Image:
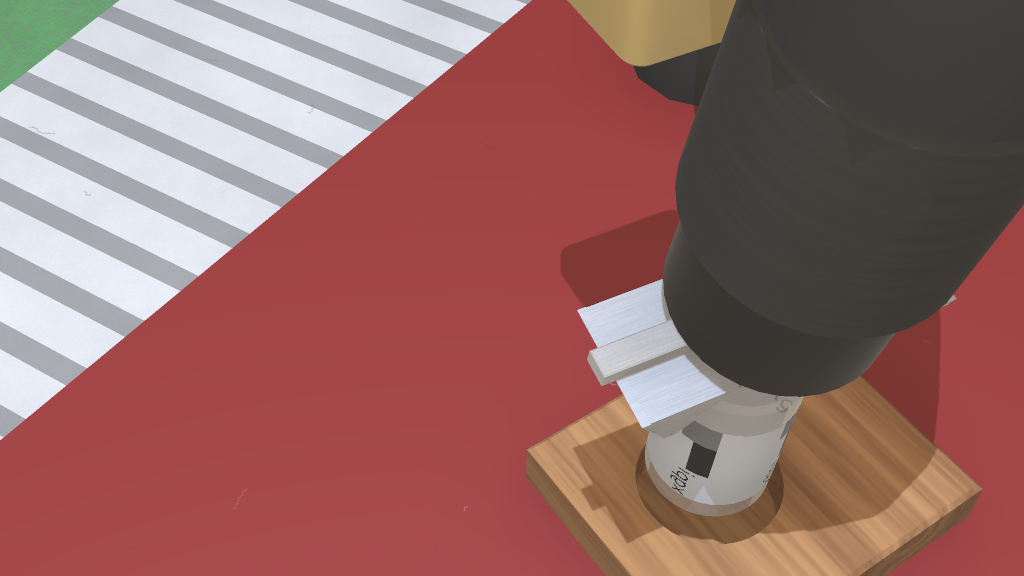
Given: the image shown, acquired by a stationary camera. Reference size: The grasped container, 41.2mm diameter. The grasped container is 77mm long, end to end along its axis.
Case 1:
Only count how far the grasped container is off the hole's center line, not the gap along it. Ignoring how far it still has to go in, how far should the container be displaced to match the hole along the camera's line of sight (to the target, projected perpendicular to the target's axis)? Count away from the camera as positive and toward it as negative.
-2.5 mm
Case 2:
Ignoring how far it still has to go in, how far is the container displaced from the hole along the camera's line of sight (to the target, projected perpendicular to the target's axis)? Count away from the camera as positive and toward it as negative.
+2.5 mm
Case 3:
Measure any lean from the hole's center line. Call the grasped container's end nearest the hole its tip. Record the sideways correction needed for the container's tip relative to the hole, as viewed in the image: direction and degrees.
Right, 3°
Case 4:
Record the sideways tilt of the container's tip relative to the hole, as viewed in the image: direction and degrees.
Left, 3°
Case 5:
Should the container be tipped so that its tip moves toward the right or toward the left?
Its tip should move toward the right.
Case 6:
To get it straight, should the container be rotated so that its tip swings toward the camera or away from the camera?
Toward the camera
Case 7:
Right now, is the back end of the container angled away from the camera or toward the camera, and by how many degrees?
Toward the camera, 3 degrees
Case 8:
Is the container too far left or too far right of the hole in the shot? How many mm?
Left, 2.1 mm
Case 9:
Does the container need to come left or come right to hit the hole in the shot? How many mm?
Right, 2.1 mm
